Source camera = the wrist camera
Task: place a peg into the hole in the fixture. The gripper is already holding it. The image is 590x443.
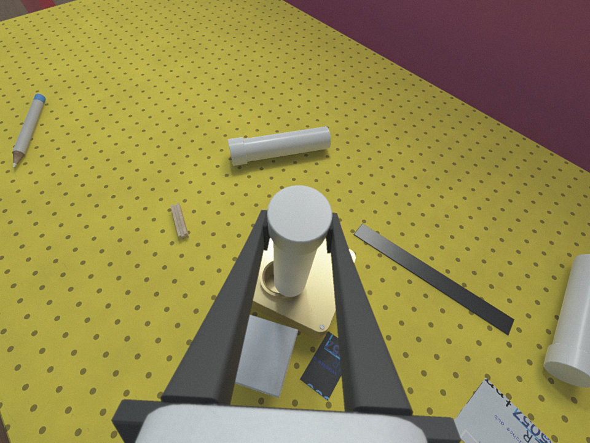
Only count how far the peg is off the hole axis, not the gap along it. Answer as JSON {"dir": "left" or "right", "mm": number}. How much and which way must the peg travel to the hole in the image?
{"dir": "left", "mm": 8.3}

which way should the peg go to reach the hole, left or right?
left

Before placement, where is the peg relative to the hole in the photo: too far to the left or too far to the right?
It's too far to the right.

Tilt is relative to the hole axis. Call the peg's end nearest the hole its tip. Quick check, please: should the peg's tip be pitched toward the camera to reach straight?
Yes

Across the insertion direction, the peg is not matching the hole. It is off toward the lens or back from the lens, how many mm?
Toward the lens, 6.4 mm.

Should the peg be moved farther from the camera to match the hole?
Yes
